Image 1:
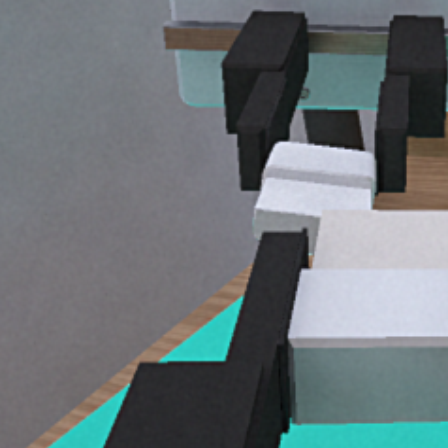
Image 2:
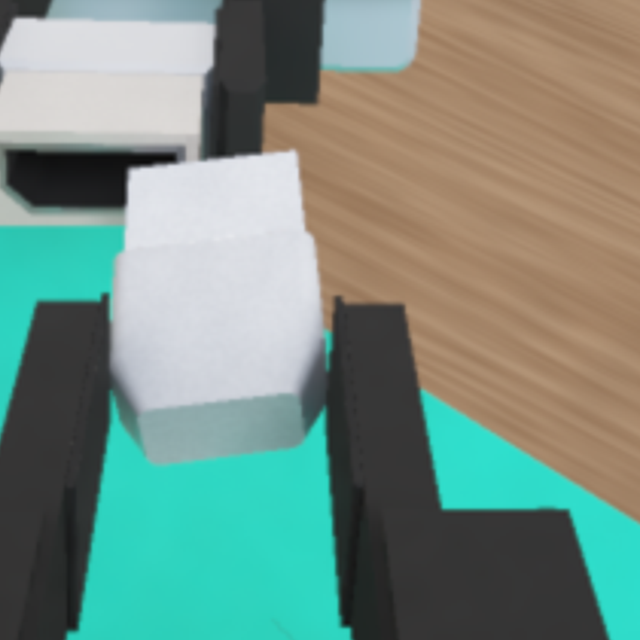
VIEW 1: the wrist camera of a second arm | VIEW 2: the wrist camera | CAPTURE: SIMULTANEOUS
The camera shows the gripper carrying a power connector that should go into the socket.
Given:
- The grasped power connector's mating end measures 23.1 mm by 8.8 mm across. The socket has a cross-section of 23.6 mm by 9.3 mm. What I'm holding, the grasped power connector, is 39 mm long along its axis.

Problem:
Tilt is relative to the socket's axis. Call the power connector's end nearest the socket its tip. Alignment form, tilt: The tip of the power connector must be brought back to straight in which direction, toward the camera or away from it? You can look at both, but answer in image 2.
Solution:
The tip must be brought back 12° away from the camera.

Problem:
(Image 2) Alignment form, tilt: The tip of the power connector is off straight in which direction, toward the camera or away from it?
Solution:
The tip is off straight by 12° toward the camera.

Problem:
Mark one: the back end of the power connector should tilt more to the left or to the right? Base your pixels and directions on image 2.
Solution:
left

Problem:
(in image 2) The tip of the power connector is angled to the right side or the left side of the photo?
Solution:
It is angled to the left side.

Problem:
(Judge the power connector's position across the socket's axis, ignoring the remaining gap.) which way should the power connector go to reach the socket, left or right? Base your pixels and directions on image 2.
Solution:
left

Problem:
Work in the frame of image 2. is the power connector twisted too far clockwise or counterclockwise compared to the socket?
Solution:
counterclockwise
